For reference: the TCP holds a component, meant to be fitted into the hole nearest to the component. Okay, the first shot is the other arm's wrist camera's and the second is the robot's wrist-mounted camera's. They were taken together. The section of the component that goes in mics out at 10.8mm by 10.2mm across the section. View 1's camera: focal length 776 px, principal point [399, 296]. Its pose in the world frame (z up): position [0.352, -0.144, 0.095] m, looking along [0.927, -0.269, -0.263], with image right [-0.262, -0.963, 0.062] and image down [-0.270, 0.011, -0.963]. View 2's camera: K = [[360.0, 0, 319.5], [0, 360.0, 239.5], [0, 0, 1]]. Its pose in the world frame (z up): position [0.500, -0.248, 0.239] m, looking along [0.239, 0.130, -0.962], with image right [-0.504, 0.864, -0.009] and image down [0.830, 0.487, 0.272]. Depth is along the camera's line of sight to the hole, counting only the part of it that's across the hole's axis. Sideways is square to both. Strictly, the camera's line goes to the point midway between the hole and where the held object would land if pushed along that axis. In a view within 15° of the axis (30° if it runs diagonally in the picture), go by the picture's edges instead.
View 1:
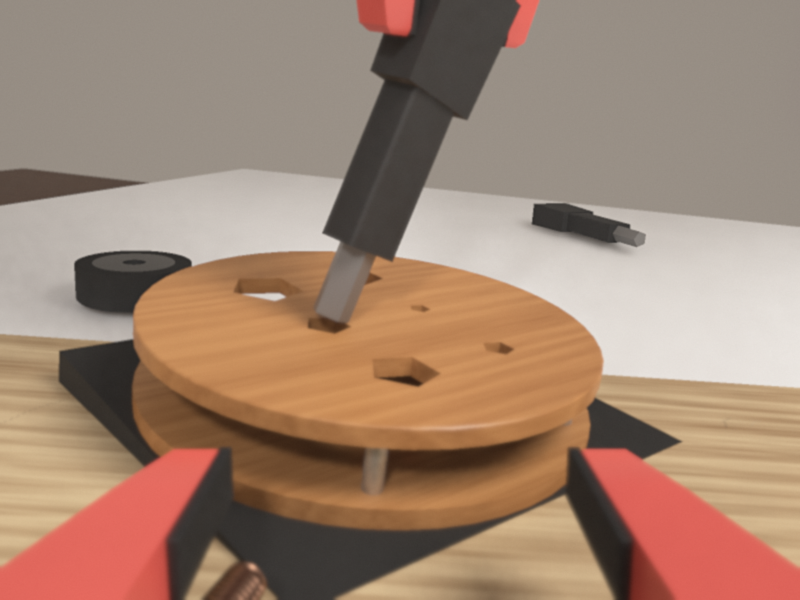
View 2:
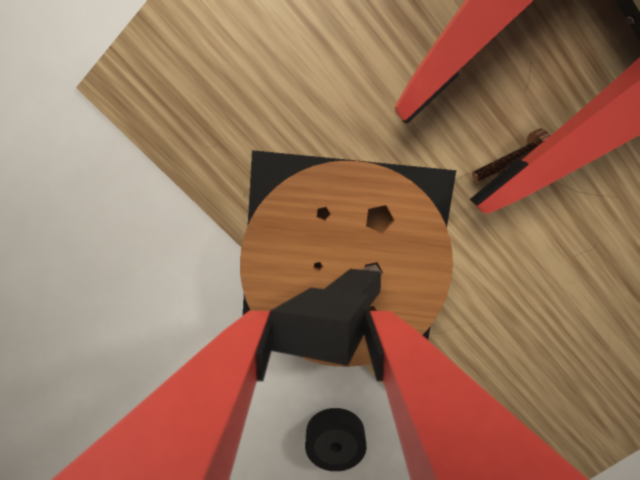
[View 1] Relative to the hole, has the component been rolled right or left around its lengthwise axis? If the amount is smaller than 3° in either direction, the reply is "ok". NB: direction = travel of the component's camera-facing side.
right
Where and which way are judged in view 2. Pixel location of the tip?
[372, 272]
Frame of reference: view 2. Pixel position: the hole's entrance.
[372, 271]
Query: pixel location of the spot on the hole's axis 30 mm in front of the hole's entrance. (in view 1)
[337, 218]
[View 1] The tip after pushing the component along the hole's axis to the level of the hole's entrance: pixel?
[328, 324]
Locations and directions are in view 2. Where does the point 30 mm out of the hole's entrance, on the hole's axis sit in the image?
[380, 287]
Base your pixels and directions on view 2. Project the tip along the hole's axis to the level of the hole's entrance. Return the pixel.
[372, 271]
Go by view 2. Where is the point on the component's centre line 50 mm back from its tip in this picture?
[348, 296]
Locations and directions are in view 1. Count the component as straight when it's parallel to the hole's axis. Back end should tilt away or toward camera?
toward
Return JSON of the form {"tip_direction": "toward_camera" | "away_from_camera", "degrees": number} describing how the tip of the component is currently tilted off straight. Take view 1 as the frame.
{"tip_direction": "toward_camera", "degrees": 14}
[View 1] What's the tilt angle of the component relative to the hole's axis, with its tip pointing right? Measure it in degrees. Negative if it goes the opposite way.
-17
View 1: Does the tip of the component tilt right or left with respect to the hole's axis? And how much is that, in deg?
left, 17°
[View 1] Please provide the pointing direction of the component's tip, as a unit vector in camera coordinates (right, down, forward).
[-0.38, 0.92, 0.06]
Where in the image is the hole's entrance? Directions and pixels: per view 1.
[327, 324]
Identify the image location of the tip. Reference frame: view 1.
[329, 316]
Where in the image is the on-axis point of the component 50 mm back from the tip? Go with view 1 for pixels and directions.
[399, 145]
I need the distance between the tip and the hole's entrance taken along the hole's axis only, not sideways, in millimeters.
2.5 mm
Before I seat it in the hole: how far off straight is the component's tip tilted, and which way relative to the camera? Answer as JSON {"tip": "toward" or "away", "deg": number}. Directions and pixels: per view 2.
{"tip": "away", "deg": 12}
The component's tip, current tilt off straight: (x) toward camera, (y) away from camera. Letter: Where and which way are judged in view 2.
y
